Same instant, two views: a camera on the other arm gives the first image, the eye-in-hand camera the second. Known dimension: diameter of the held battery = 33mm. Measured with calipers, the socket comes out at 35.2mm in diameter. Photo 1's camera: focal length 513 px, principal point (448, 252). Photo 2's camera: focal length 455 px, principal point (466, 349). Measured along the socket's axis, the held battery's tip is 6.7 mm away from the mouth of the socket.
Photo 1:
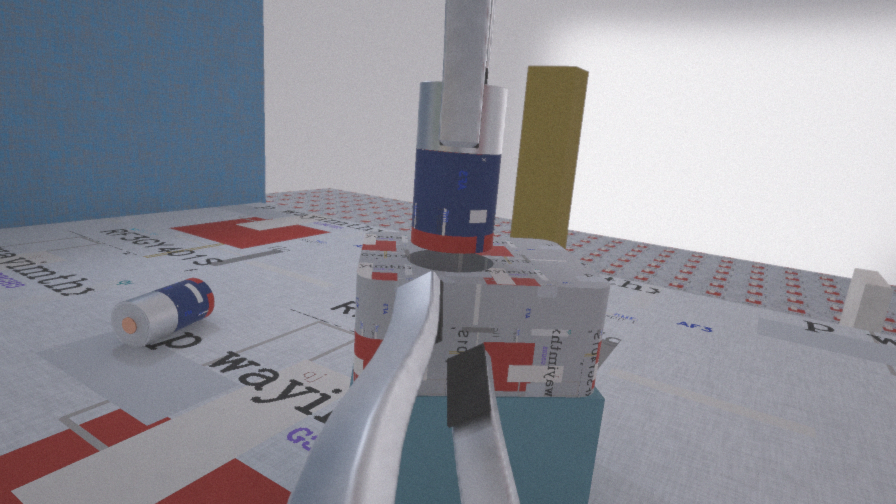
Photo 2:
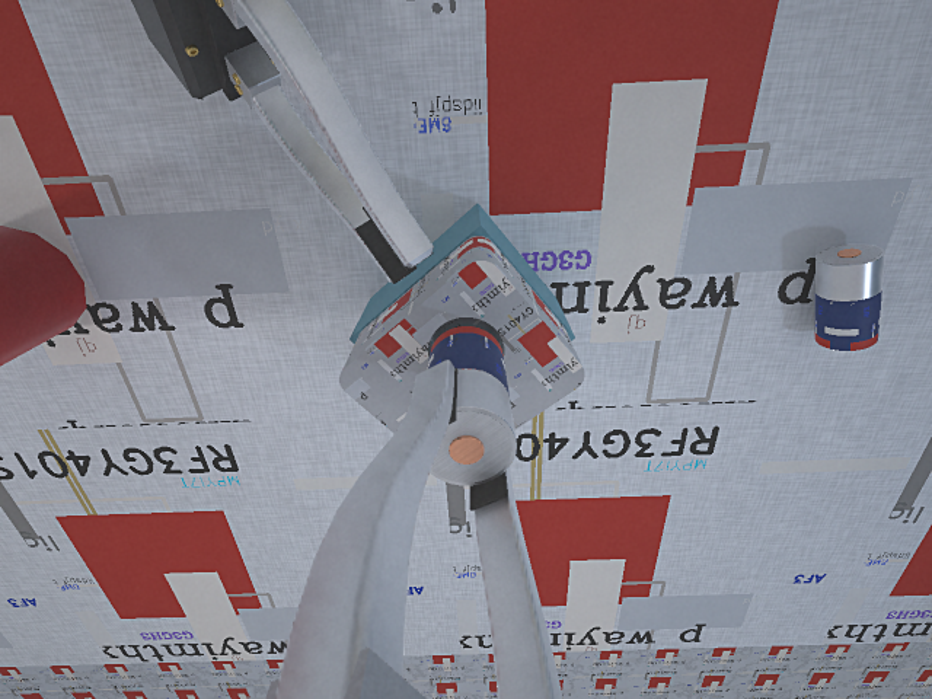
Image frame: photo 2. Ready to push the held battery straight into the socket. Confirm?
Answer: Yes. It's lined up and straight, so push it straight in.
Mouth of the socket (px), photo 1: (450, 260)
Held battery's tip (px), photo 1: (451, 243)
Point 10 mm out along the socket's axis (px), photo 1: (452, 236)
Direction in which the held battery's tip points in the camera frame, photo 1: [-0.07, 0.97, 0.24]
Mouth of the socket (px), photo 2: (466, 352)
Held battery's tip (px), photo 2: (466, 359)
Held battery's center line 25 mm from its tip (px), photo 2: (466, 389)
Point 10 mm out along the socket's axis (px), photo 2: (466, 363)
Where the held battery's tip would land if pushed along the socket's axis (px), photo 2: (466, 352)
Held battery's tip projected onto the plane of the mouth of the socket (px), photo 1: (450, 260)
